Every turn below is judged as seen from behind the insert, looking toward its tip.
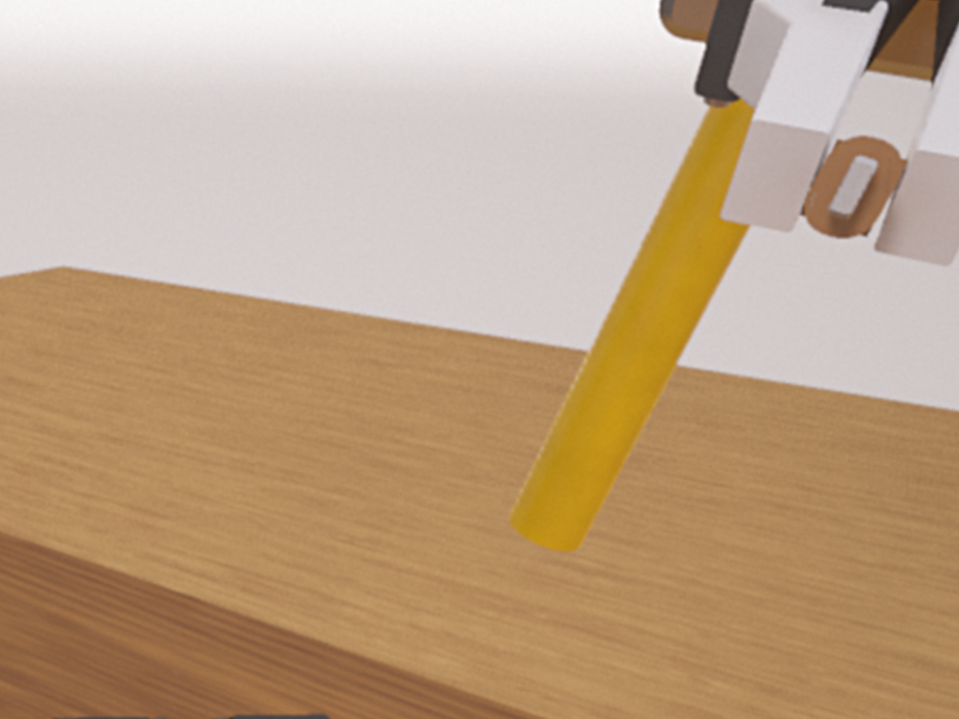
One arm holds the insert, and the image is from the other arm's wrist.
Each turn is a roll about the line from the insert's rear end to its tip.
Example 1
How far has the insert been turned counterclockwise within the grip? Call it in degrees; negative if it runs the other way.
6

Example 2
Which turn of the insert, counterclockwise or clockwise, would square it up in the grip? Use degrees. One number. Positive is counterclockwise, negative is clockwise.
-6

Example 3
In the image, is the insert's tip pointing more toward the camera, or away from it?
Toward
